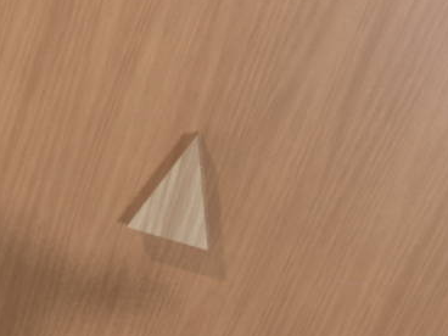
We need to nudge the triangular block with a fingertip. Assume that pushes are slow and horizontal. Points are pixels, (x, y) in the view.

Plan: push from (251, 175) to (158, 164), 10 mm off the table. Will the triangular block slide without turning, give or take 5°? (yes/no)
no
